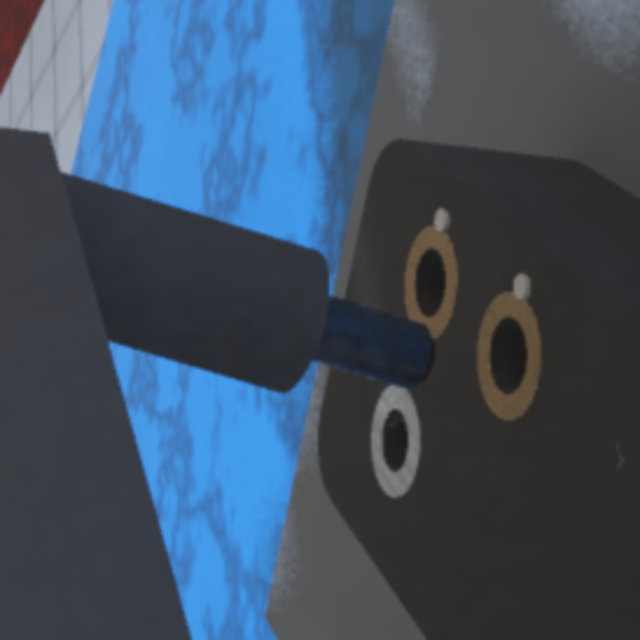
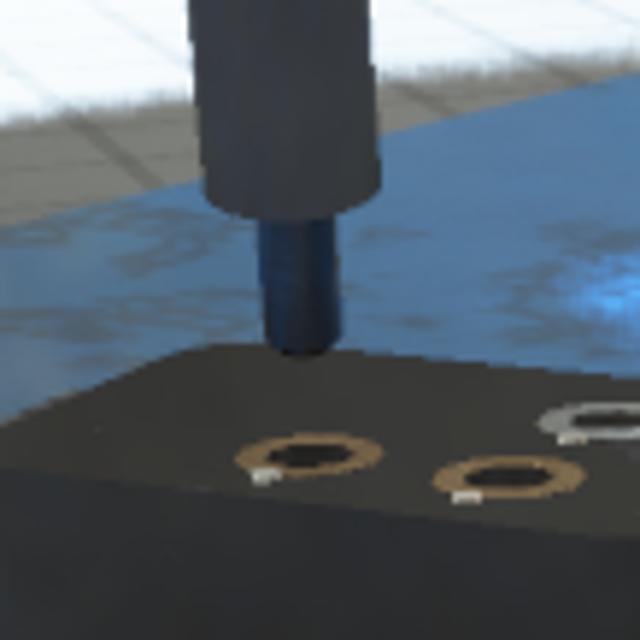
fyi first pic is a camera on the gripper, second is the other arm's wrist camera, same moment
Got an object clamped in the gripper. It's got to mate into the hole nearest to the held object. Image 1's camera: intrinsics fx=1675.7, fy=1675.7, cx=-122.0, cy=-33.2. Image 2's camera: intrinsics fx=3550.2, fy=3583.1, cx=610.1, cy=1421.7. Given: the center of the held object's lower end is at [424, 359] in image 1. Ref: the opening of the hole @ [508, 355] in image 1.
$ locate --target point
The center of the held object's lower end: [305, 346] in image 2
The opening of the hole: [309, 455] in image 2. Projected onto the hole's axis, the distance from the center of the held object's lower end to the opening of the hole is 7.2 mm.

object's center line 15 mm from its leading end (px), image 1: [250, 306]
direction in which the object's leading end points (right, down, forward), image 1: [0.95, 0.30, 0.06]
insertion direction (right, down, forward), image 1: [0.99, 0.13, 0.11]
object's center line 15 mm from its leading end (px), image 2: [287, 126]
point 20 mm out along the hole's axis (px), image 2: [289, 152]
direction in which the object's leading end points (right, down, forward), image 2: [0.02, 0.76, 0.65]
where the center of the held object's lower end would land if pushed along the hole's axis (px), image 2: [312, 451]
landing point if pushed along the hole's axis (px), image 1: [507, 368]
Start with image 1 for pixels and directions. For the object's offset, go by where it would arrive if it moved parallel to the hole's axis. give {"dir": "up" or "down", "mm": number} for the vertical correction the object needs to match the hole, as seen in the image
{"dir": "up", "mm": 1.0}
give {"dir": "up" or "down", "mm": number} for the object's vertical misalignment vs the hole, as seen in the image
{"dir": "down", "mm": 1.0}
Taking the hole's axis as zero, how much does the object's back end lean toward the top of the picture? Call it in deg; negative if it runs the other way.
+10
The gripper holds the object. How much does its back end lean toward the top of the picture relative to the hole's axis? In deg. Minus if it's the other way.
+10
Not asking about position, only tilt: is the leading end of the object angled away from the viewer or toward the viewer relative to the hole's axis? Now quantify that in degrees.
1° toward
